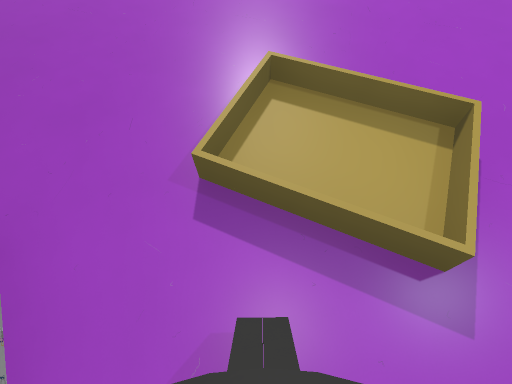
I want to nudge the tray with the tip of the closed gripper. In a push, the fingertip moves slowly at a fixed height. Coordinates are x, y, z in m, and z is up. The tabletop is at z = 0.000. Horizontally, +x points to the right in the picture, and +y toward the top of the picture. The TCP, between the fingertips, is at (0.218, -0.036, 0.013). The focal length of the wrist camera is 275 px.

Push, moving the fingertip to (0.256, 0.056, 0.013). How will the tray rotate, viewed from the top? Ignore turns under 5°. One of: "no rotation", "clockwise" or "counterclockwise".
no rotation
